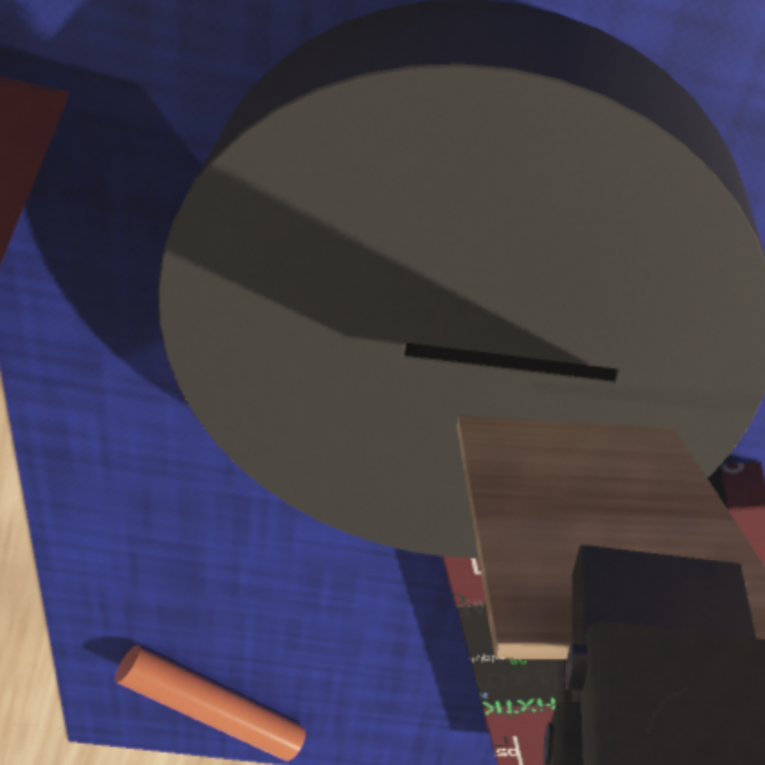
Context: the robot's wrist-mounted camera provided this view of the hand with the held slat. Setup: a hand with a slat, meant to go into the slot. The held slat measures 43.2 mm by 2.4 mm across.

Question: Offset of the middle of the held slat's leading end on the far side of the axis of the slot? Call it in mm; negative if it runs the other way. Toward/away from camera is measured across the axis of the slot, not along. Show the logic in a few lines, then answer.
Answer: Tip at (567, 427), slot at (511, 363)
Gap along the axis ≈ 17.5 mm
Pushed straight in, it lands at (566, 370)
Its miss has a component of 6.9 px to the far side
Scale that way ≈ 3.75 px/mm
Offset = 6.9 / 3.75 = 1.8 mm
Answer: 1.8
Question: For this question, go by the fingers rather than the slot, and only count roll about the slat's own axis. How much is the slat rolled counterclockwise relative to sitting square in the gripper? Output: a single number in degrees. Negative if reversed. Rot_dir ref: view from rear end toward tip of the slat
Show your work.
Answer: Across its tip, its midline runs from (457, 421) to (673, 433)
Square in the fingers, that would run from (457, 422) to (673, 431)
So it's rolled about 1° clockwise
Answer: -1
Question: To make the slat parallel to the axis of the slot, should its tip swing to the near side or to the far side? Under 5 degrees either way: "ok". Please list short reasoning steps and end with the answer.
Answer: Tip at (567, 427)
30 mm back along its center line: (597, 500)
If it were straight, that would be at (570, 544)
The difference has a component of 36.7 px to the near side
At about 3.96 px/mm, that's 36.7 / 3.96 = 9.3 mm
Its rear end leans asin(9.3 / 30) = 18° that way, so its tip points to the far side
Answer: near side
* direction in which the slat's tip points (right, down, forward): [-0.16, -0.41, 0.90]
